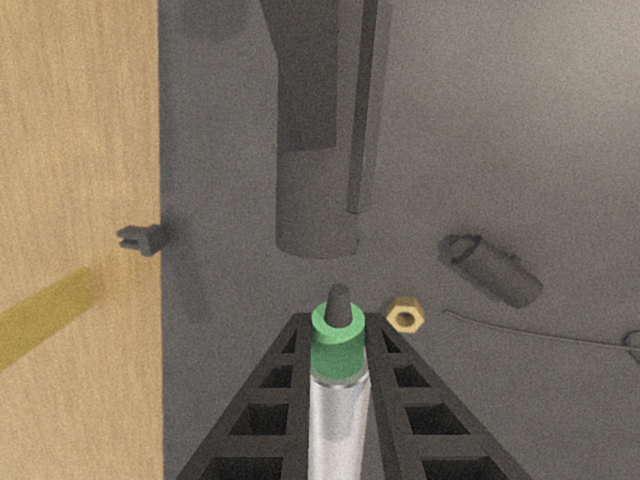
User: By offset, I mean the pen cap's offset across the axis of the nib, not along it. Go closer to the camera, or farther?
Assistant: Closer.

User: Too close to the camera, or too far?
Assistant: Too far.

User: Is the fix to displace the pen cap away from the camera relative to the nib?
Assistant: No

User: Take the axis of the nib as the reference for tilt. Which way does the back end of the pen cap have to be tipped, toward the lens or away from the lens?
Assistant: Toward the lens

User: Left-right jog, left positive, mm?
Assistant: -5.4 mm

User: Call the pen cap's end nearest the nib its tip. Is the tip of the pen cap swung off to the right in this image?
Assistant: No.
